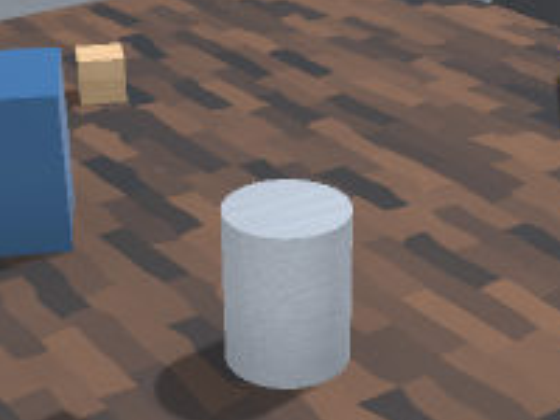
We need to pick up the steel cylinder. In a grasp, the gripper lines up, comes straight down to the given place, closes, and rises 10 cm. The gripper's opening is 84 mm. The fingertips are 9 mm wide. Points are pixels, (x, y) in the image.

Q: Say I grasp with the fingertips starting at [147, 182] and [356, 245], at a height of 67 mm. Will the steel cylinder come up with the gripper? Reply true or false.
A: false
